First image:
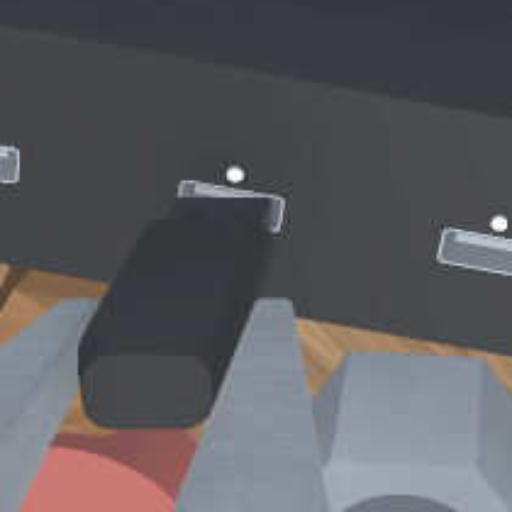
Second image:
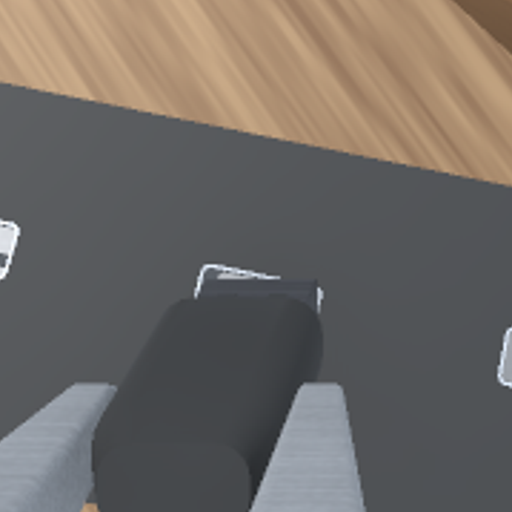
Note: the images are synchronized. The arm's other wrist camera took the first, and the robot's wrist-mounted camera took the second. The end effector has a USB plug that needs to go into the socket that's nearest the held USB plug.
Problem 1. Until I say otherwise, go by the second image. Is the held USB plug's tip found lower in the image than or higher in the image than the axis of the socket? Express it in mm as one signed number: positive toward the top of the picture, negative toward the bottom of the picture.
0

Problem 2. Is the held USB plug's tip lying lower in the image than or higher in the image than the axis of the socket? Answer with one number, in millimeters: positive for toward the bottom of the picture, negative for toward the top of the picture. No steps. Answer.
0

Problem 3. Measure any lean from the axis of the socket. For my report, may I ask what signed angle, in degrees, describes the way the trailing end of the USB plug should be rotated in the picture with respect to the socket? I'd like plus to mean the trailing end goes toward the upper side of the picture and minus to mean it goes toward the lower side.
+22°

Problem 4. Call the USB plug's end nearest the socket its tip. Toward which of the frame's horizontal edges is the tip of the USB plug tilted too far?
Toward the top edge

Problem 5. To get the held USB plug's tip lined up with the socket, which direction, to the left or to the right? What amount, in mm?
left, 1 mm

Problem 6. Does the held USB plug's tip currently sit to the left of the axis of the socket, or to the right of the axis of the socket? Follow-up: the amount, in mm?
right, 1 mm

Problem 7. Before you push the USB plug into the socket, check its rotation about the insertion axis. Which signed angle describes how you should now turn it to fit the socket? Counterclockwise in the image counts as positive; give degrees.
-11°
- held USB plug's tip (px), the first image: (224, 214)
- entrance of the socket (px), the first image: (230, 205)
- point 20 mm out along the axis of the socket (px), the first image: (193, 335)
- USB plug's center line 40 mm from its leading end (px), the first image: (152, 379)
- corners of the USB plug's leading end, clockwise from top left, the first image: (176, 196), (271, 197), (271, 232), (176, 232)
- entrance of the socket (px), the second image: (256, 303)
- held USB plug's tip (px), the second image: (261, 299)
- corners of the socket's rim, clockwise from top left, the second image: (205, 265), (320, 289), (308, 341), (192, 317)
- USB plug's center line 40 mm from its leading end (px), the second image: (179, 474)
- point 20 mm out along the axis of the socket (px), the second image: (233, 297)
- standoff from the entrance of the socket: 1 mm
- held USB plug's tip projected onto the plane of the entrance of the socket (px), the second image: (262, 299)
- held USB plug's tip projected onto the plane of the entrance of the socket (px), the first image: (226, 207)
